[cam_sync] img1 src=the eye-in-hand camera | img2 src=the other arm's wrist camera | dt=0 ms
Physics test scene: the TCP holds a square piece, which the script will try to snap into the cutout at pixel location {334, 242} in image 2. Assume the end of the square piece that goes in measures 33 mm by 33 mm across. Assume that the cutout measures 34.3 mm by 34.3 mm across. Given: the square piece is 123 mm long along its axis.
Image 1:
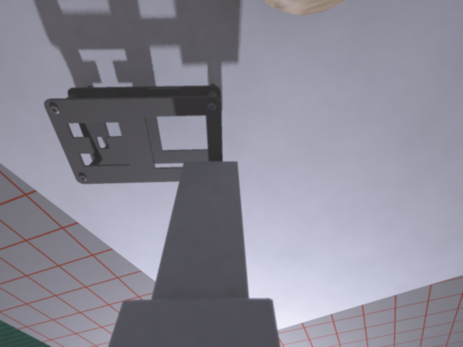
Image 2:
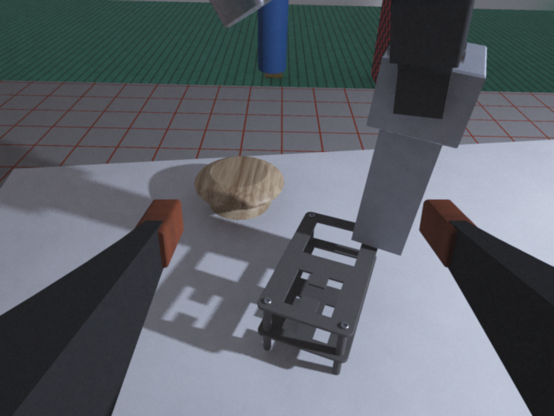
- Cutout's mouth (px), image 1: [178, 143]
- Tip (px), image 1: [211, 182]
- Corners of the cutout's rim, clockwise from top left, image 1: [144, 116], [205, 115], [208, 167], [154, 168]
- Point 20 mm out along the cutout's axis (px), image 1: [173, 160]
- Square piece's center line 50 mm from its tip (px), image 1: [207, 246]
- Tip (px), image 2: [380, 232]
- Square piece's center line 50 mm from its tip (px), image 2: [399, 171]
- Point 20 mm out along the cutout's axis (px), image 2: [337, 218]
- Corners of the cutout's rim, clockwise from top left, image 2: [317, 220], [365, 233], [354, 266], [302, 251]
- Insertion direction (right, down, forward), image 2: [-0.02, 0.80, 0.61]
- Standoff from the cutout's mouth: 2.8 mm
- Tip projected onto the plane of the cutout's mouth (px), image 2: [379, 235]
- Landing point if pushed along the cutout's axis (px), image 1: [211, 179]

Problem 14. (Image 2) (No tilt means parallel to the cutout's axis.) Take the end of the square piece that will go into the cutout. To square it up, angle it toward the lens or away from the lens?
Toward the lens

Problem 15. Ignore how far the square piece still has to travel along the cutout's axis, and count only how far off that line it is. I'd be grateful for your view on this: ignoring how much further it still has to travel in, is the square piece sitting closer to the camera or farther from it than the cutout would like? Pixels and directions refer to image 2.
farther

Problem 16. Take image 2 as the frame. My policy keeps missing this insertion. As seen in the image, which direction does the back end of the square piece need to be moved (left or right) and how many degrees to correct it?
Left, 4 degrees

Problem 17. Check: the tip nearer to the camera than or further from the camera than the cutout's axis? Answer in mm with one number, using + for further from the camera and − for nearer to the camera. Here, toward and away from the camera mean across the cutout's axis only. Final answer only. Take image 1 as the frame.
+22.6

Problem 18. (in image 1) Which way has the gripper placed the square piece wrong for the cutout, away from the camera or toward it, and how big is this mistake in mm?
Away from the camera, 22.6 mm.
